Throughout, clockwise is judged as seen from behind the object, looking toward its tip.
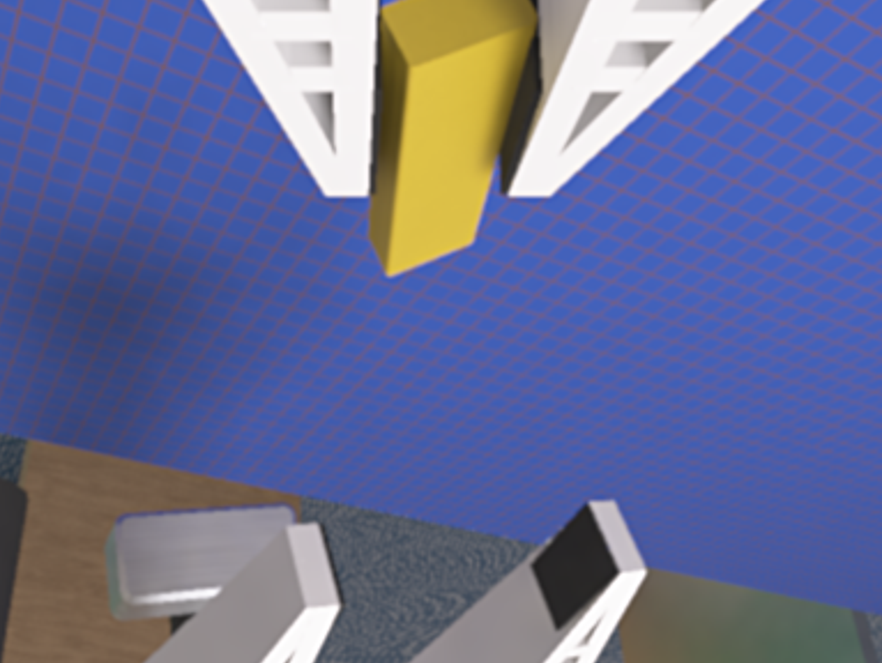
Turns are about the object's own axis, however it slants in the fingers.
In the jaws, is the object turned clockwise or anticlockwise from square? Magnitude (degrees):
Anticlockwise, 24°
